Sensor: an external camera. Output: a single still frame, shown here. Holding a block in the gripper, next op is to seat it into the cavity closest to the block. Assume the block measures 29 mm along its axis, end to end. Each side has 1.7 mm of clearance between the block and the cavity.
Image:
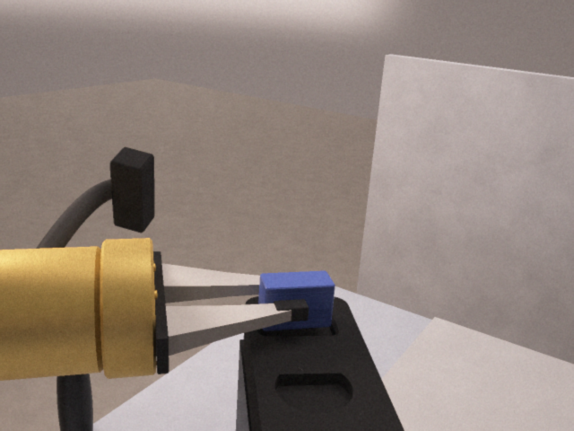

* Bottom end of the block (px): (294, 320)
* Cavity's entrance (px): (296, 323)
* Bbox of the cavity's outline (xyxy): [258, 313, 337, 334]
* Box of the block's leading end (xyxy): [258, 311, 330, 331]
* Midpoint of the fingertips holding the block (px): (299, 296)
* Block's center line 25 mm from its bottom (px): (296, 285)
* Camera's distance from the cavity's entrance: 39.0 cm
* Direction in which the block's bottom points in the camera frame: [-0.07, 0.93, 0.36]
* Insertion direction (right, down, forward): [-0.07, 0.93, 0.36]
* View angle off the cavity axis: 59 degrees
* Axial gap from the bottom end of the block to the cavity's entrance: 2 mm
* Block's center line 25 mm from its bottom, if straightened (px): (296, 285)
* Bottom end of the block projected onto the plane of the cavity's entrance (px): (293, 323)

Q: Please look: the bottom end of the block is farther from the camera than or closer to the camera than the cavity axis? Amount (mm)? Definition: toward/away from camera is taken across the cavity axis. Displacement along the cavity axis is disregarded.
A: 0 mm

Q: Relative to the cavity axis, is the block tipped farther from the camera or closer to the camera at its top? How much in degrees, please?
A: 0 degrees
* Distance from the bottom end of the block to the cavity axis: 2 mm
